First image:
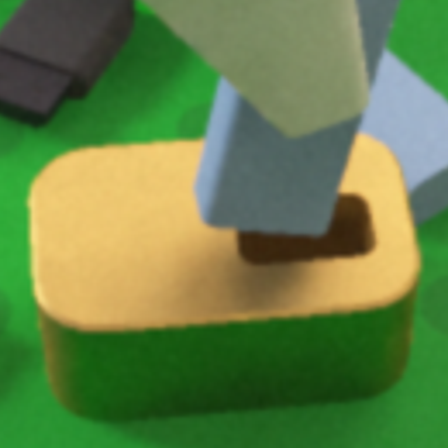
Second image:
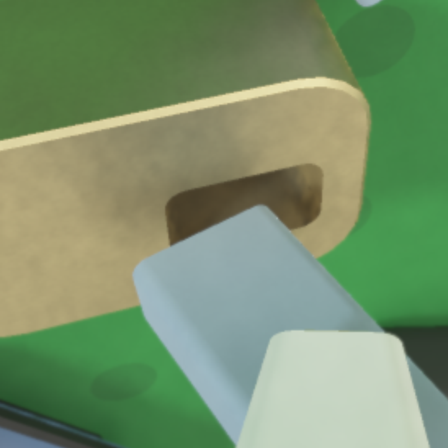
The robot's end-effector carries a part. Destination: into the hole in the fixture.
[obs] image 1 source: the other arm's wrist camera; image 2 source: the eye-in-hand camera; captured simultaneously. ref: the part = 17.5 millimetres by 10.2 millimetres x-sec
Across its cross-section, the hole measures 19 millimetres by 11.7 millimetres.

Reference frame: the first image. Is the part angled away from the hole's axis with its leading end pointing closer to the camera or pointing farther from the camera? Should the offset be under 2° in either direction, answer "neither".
Closer
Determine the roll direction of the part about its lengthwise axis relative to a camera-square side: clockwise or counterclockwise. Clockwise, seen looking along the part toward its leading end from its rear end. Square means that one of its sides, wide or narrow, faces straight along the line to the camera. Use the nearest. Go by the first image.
Counterclockwise
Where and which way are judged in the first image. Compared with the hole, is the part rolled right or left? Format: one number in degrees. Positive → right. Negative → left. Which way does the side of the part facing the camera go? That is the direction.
2.4
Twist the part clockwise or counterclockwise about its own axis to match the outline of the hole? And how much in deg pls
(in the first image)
2.4° clockwise
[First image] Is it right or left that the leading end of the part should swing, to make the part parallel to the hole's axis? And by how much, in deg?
12.2° right
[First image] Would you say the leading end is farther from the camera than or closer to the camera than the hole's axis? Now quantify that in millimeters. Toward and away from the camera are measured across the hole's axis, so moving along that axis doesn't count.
1.6 mm closer
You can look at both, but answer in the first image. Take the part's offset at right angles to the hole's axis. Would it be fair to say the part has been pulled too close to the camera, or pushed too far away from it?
pulled
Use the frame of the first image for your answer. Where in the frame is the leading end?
[259, 208]
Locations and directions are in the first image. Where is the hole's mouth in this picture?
[304, 228]
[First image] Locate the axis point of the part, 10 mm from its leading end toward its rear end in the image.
[277, 148]
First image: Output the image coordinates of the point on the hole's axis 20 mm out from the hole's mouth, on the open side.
[308, 127]
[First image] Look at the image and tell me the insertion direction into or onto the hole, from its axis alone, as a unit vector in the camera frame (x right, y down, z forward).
[-0.01, 0.58, 0.81]
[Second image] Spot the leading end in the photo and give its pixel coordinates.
[207, 263]
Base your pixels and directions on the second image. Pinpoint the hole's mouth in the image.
[246, 210]
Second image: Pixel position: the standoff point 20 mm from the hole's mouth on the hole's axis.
[298, 348]
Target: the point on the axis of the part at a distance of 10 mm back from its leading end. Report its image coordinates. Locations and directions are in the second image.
[251, 317]
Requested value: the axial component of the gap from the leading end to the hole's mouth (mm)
5.8
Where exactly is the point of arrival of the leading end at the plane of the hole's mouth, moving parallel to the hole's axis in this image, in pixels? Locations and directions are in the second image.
[194, 226]
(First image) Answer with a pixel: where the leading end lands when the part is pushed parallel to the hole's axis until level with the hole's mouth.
[259, 236]
